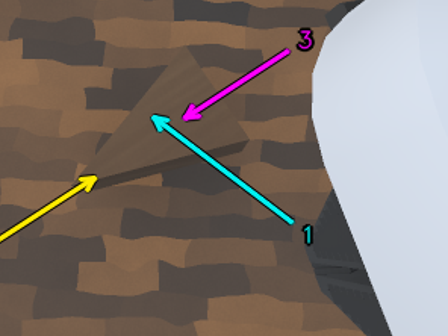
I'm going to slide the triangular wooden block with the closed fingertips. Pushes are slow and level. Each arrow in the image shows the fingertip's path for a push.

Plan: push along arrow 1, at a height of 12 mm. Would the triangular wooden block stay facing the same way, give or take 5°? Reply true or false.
false
